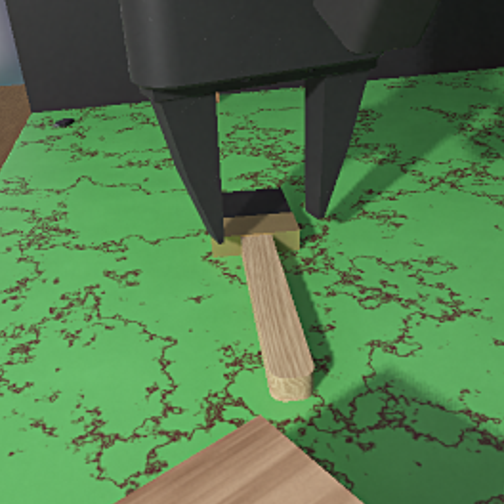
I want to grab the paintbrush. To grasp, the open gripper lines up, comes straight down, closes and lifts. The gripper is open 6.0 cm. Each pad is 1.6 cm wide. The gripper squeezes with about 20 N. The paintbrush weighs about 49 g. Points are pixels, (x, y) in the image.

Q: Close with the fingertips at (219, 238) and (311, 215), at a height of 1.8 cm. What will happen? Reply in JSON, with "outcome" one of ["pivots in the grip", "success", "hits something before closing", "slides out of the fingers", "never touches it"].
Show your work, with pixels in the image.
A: Way in: clear.
Between the pads: nothing. They close 0.5 cm short of it.
Answer: {"outcome": "never touches it"}
